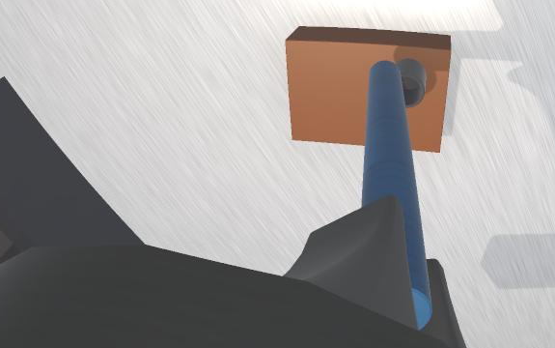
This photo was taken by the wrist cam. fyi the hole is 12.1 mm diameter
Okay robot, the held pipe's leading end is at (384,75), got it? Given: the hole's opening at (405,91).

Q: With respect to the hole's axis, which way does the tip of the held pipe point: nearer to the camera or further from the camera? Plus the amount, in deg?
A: further, 6°

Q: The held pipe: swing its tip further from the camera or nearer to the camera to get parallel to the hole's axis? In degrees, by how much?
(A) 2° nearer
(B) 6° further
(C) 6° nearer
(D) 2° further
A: C

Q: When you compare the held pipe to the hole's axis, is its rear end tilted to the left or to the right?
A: right

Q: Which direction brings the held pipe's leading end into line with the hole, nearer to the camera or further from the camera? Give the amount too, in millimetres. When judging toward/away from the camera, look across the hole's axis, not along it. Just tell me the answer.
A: further, 8.2 mm

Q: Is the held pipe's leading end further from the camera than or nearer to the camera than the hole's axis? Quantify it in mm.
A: nearer, 8.2 mm

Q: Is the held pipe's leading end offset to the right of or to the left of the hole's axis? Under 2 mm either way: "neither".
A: left

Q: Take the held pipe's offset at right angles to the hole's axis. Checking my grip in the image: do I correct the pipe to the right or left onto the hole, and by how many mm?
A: Right, 8.7 mm
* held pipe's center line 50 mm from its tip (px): (387,133)
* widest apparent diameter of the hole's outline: 32 px
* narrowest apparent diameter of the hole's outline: 28 px
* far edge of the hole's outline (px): (401,104)
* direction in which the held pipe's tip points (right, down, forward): [0.00, -0.56, 0.83]
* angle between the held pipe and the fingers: 0°
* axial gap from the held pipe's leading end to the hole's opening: 8.9 mm
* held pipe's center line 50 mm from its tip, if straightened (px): (363,146)
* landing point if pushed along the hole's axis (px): (387,66)
